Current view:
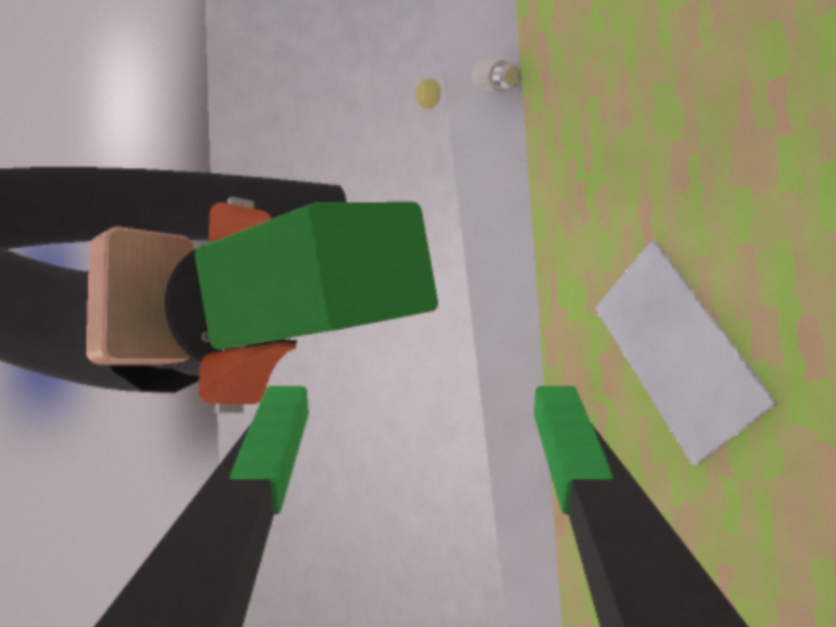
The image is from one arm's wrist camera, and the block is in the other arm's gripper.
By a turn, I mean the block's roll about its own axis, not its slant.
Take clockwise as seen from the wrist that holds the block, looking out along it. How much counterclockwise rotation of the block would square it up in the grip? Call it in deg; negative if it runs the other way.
15
